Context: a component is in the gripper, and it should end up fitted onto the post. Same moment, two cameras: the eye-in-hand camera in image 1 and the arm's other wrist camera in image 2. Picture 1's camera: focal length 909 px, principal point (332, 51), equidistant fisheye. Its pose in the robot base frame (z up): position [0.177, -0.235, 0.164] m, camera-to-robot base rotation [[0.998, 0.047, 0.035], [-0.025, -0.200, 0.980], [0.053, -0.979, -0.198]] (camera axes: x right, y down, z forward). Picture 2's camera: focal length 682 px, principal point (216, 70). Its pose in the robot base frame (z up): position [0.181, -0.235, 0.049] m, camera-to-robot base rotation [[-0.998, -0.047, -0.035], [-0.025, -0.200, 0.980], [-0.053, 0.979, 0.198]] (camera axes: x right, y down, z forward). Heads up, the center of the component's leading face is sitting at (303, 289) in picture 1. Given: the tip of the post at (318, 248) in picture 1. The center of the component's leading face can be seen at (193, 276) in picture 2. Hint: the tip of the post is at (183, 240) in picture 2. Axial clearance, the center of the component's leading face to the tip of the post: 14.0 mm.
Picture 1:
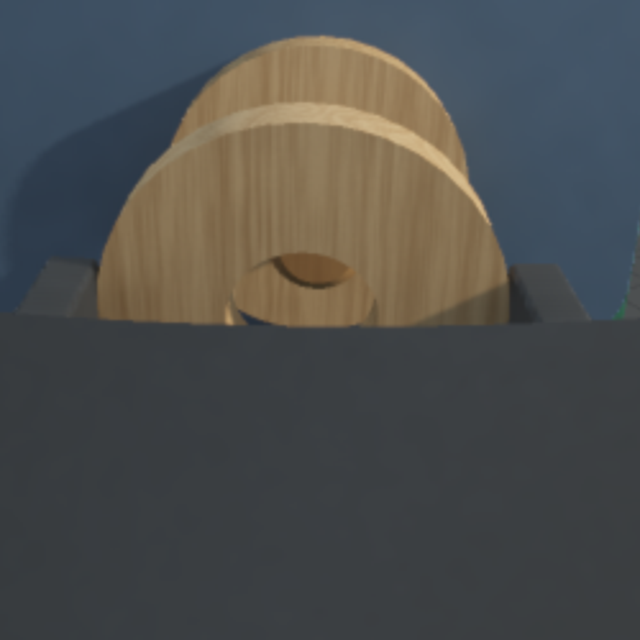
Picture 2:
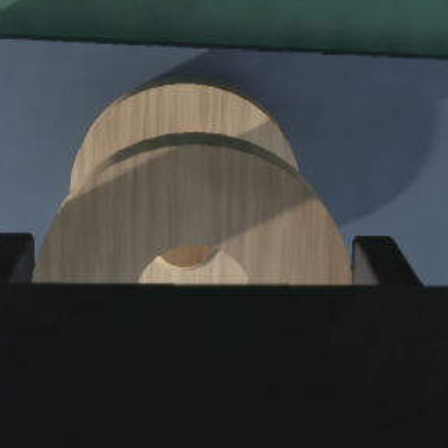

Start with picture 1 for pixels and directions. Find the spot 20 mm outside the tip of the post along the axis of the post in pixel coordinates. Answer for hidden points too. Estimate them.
(319, 311)
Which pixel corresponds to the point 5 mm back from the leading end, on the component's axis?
(303, 307)
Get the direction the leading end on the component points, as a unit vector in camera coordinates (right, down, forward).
[-0.01, -0.23, 0.97]
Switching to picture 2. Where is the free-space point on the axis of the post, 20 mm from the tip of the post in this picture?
(180, 293)
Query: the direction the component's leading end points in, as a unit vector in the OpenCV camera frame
[-0.04, -0.17, 0.98]
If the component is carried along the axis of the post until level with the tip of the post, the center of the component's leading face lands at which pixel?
(194, 241)
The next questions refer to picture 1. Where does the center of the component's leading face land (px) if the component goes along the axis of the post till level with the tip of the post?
(304, 247)
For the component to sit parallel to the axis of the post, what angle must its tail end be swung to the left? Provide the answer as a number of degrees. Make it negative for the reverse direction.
-1
